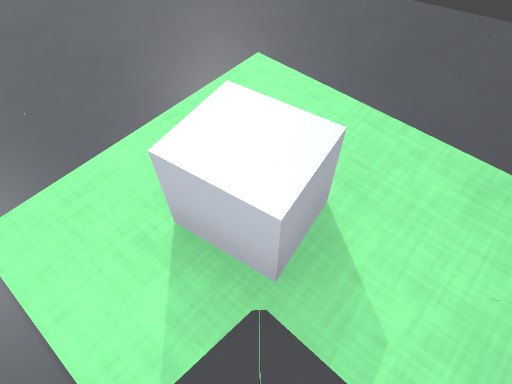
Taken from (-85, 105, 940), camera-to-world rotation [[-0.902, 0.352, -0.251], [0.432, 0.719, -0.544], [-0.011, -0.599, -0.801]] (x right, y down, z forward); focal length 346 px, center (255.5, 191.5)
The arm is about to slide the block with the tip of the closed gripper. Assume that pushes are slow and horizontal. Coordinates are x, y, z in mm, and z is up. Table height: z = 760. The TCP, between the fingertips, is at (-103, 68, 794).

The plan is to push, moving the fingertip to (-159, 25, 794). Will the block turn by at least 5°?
No

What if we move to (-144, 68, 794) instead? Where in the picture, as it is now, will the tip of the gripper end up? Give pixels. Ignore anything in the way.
(345, 282)

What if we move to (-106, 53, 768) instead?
(252, 308)

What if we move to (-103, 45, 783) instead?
(238, 286)
